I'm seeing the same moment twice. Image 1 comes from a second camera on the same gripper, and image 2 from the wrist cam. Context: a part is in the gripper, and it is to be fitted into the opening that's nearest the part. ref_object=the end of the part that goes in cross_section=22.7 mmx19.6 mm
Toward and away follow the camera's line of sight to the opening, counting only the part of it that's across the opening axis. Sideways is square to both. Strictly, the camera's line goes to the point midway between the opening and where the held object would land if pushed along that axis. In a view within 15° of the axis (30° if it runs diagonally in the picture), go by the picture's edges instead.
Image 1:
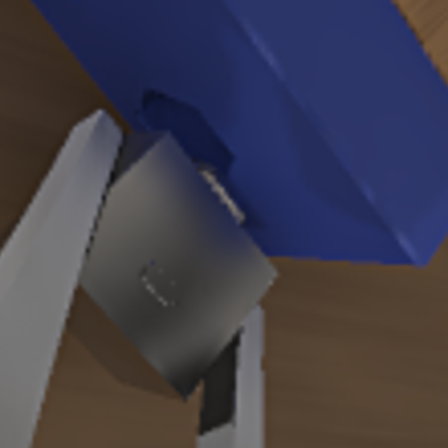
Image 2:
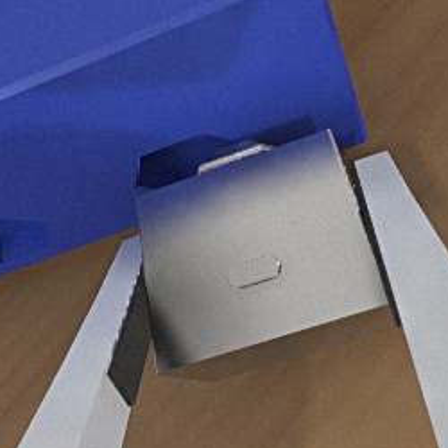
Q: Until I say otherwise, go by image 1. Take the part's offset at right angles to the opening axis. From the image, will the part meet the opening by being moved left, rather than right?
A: Yes
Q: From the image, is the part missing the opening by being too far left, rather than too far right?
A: No
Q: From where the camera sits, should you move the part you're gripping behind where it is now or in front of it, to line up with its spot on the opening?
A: In front
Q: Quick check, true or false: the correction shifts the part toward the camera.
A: True
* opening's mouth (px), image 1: [184, 136]
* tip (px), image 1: [210, 181]
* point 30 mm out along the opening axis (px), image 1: [82, 251]
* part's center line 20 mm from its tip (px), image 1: [144, 255]
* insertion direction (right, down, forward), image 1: [0.54, -0.66, 0.53]
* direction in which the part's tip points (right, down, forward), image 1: [0.55, -0.64, 0.54]
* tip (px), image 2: [242, 156]
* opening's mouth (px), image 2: [193, 167]
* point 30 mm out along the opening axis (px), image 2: [229, 316]
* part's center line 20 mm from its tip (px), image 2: [267, 254]
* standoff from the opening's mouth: 1.7 mm
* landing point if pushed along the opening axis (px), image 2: [240, 149]
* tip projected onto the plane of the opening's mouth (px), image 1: [216, 174]
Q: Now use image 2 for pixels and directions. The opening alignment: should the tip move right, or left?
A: left
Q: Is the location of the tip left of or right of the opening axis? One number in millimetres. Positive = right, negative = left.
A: 9.6
